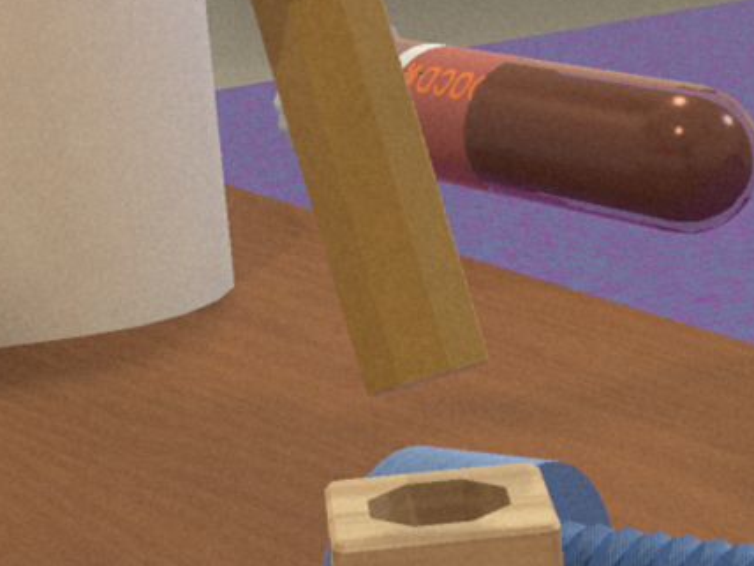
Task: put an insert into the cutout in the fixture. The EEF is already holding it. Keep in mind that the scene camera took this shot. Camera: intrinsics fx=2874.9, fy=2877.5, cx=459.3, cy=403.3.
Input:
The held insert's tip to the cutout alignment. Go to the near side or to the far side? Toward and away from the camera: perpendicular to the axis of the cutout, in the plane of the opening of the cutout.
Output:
far side

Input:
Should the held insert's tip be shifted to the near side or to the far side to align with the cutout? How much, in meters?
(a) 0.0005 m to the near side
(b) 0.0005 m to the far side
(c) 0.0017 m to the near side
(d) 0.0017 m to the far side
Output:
d

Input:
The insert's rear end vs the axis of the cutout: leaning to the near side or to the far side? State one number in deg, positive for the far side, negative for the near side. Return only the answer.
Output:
17.1

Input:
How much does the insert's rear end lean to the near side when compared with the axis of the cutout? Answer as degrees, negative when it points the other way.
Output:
-17.1

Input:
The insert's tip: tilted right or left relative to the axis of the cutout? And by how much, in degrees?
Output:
right, 11.6°

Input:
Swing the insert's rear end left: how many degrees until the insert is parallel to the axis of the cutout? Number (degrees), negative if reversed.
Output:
-11.6

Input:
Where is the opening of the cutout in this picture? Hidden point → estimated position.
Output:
(438, 502)

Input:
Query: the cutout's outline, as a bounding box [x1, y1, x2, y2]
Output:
[367, 479, 510, 526]

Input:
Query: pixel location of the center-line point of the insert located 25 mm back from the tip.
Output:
(333, 53)

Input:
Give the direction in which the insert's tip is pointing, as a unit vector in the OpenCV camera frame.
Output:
[0.28, 0.96, -0.02]

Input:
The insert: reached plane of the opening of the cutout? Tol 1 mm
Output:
no

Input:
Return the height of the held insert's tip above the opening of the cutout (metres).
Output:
0.0101 m

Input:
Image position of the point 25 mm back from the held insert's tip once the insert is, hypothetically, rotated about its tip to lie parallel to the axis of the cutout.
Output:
(400, 40)

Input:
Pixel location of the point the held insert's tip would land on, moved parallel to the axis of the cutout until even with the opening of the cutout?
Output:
(440, 509)
